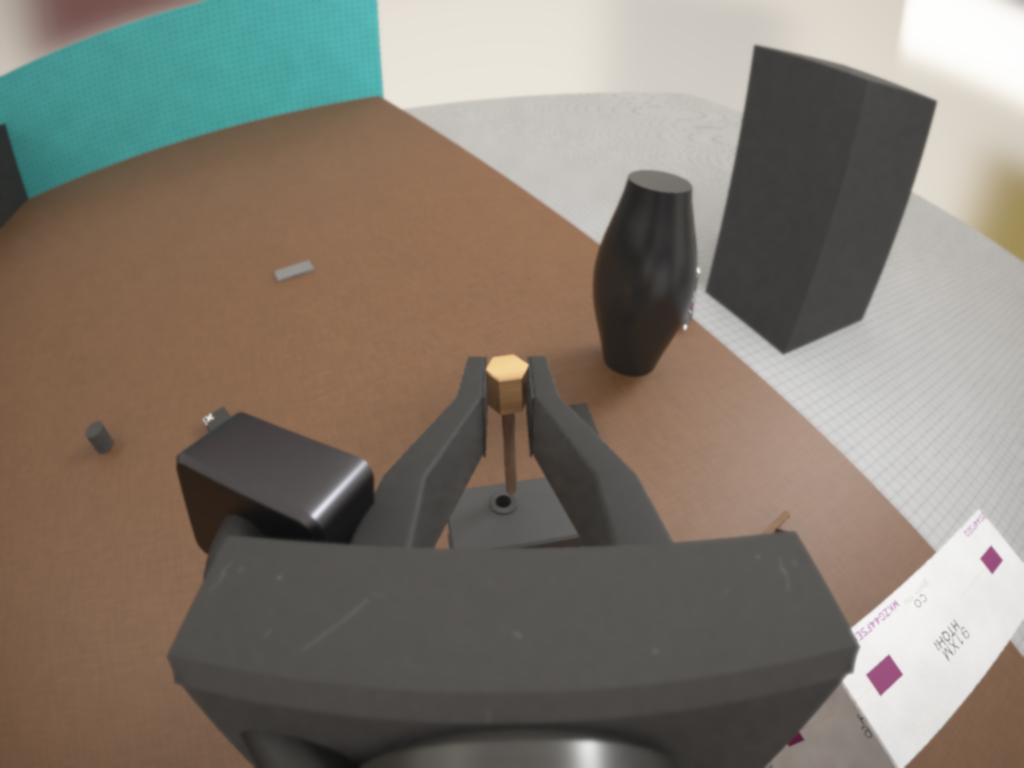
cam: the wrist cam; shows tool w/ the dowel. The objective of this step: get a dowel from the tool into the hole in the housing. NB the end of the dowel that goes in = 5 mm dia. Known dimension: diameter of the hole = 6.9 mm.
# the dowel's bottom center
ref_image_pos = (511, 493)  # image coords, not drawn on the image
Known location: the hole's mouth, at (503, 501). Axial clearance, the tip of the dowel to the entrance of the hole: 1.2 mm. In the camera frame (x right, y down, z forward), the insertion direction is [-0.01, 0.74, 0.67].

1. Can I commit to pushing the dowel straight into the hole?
No. Move the dowel 3.5 mm left and 3.5 mm toward the camera. Then push it straight in.
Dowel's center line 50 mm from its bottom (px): (508, 409)
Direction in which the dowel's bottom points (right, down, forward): [0.02, 0.76, 0.65]
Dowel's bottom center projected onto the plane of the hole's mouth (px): (511, 494)
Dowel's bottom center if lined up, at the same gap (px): (503, 499)
